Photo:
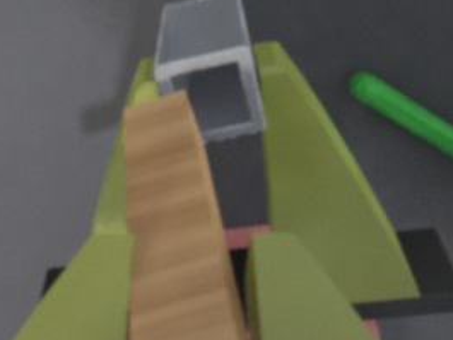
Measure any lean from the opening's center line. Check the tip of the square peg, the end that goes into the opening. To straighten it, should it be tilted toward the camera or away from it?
Away from it
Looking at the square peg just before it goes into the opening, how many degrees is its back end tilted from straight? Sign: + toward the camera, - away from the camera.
-2°
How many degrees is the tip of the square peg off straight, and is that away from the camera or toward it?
2°, toward the camera
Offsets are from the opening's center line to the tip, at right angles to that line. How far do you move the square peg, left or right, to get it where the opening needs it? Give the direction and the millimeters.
7.1 mm right
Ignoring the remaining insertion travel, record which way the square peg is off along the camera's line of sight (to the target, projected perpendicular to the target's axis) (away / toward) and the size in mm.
Away, 1.6 mm
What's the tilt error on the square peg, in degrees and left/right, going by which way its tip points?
7° left
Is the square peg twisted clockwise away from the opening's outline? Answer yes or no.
No
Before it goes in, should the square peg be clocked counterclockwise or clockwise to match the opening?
clockwise
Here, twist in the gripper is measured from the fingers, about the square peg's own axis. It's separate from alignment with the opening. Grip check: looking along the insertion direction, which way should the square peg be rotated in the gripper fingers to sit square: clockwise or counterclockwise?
Clockwise
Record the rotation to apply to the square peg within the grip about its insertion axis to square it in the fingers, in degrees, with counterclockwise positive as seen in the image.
-16°
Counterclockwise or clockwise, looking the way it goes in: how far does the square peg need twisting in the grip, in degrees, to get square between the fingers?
clockwise, 16 degrees
